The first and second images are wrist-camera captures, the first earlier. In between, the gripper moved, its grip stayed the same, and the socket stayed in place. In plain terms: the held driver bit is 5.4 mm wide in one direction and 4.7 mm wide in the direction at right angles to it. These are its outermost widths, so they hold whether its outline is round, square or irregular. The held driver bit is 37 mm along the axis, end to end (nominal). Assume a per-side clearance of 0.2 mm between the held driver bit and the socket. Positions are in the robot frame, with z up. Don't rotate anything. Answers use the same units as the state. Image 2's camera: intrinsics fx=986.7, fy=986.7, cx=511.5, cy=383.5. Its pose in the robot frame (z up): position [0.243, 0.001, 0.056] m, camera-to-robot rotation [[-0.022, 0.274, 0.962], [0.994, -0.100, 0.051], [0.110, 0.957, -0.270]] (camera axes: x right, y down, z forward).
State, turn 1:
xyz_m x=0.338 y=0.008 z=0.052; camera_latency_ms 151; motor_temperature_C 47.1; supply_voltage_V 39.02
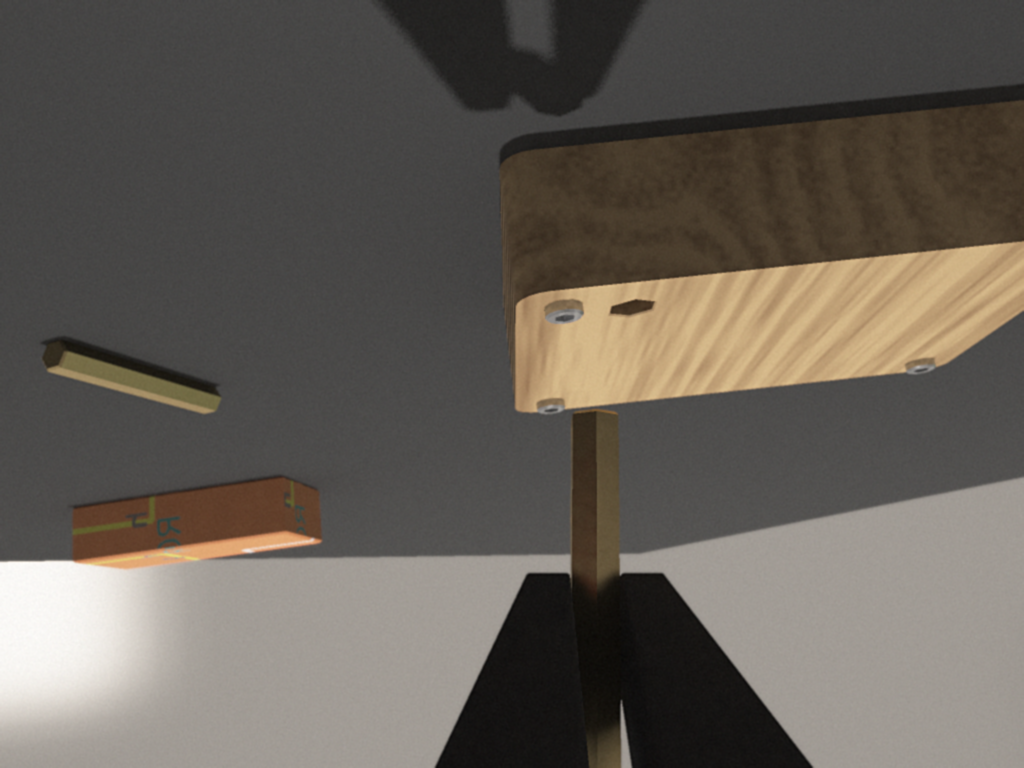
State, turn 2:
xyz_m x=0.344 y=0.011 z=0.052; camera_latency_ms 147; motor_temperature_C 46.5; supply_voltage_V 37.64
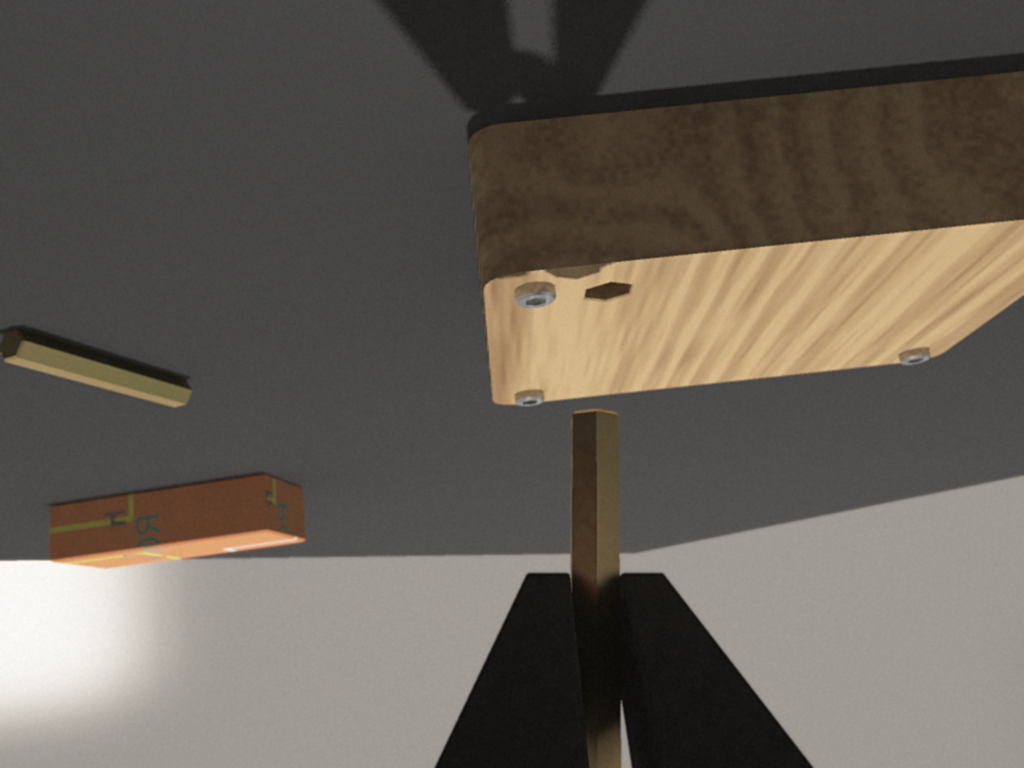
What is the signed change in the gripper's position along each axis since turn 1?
x=0.006 y=0.003 z=0.000
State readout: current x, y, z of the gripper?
x=0.344 y=0.011 z=0.052
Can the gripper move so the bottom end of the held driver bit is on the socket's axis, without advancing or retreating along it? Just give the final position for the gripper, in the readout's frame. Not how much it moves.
x=0.348 y=0.015 z=0.052
